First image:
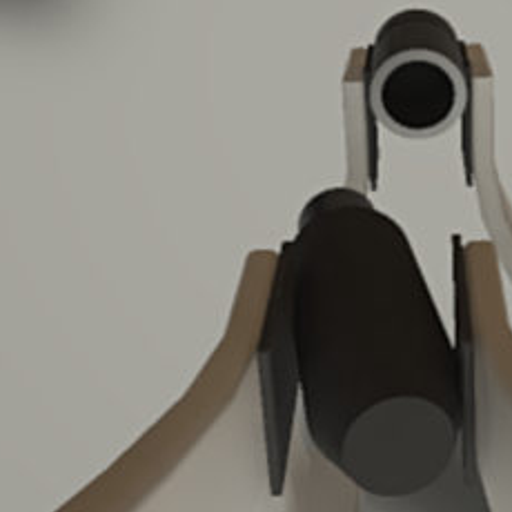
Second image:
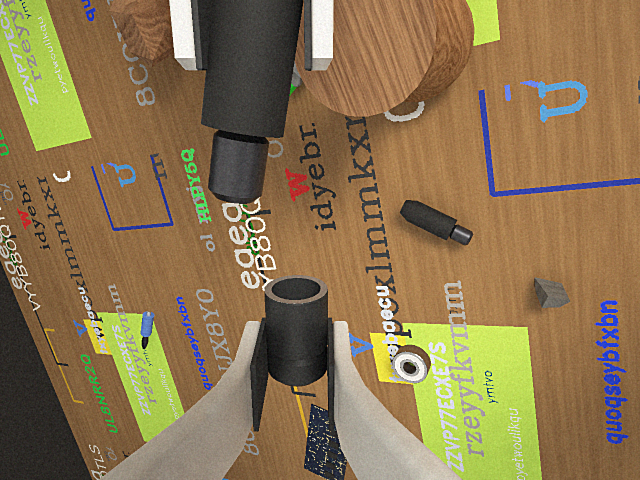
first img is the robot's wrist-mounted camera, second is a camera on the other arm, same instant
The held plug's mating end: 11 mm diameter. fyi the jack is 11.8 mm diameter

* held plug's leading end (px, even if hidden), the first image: (336, 219)
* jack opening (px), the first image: (418, 95)
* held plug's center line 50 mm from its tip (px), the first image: (397, 439)
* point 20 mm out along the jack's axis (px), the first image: (420, 147)
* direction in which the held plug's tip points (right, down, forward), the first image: [-0.21, -0.27, 0.94]
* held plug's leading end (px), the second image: (234, 198)
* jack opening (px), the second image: (296, 288)
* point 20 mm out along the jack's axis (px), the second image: (294, 208)
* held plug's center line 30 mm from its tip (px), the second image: (253, 43)
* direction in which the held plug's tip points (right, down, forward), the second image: [-0.17, 0.94, 0.29]
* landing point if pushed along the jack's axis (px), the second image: (241, 305)
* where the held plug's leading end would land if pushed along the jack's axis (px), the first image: (345, 146)
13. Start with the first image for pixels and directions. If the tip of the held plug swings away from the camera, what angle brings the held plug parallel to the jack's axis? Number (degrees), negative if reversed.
-4
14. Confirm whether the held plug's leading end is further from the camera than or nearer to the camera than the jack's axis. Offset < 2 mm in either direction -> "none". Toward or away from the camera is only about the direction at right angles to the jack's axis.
further
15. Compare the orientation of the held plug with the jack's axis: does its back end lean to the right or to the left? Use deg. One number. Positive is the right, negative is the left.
+10
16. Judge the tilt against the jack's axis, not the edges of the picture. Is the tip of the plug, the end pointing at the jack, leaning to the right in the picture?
No
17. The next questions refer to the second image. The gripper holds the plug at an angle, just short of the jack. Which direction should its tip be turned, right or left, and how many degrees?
Right, 10 degrees
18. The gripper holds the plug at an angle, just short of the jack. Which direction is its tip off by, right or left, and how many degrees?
Left, 10 degrees
